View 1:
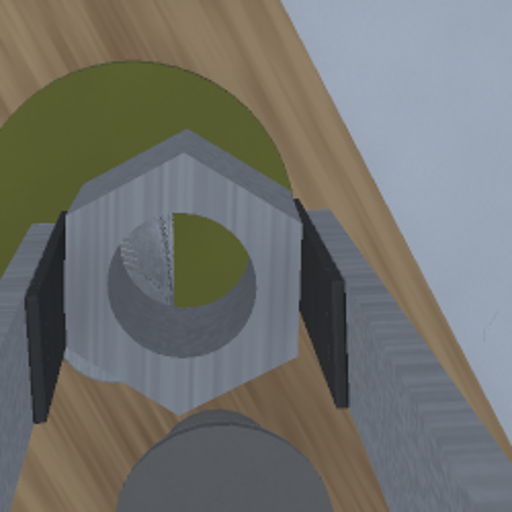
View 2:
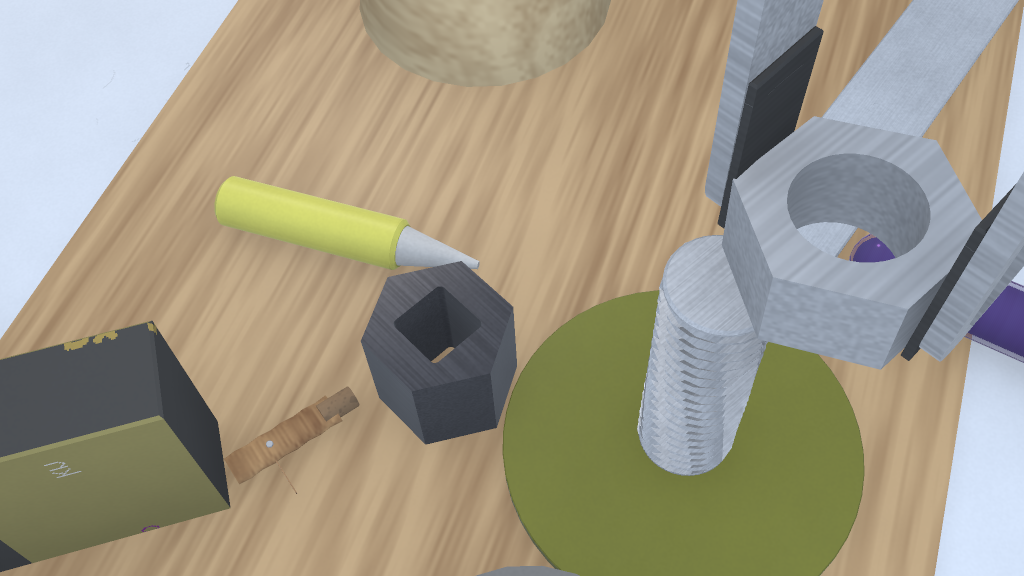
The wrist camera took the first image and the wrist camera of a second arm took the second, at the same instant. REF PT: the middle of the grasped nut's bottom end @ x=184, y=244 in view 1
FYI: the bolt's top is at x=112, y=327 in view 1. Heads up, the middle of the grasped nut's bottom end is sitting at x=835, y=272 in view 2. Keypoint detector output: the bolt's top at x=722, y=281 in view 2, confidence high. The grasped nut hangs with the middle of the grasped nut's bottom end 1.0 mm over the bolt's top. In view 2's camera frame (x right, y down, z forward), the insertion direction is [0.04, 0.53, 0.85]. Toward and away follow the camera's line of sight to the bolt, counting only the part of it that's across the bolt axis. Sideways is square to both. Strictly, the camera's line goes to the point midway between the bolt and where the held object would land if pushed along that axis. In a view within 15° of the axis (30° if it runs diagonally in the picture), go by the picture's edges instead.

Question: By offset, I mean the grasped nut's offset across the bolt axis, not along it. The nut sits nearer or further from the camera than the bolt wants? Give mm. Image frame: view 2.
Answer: Further, 8 mm.

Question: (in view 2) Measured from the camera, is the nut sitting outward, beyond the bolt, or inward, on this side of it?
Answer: Outward

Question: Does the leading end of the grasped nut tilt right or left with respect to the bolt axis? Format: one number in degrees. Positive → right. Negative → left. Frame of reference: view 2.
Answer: 2.4

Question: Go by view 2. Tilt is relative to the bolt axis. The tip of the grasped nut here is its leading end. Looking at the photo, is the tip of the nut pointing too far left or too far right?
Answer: It's pointing too far right.

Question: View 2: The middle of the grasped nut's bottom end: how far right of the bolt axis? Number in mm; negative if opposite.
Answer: 16

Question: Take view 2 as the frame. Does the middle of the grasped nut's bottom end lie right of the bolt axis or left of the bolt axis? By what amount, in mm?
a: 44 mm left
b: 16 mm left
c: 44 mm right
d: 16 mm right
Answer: d

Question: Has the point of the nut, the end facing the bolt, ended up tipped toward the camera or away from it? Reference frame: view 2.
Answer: Toward the camera

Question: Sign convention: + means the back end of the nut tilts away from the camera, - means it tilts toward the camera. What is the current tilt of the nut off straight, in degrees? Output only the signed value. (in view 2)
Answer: +1.5

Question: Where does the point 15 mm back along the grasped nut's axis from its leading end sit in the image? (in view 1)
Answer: x=181, y=280

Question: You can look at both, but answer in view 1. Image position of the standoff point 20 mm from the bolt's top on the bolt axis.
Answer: x=103, y=391

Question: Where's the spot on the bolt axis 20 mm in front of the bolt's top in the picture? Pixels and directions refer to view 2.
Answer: x=741, y=208

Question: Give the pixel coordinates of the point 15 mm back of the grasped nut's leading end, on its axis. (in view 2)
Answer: x=855, y=214

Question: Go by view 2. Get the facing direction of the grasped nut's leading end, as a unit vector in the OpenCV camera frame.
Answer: [0.06, 0.56, 0.82]

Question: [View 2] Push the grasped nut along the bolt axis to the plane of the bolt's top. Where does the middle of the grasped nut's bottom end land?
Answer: x=834, y=275

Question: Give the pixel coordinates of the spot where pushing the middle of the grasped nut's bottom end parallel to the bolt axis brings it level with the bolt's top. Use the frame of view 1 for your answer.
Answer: x=184, y=242

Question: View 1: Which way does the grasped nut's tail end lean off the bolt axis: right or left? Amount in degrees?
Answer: left, 2.8°
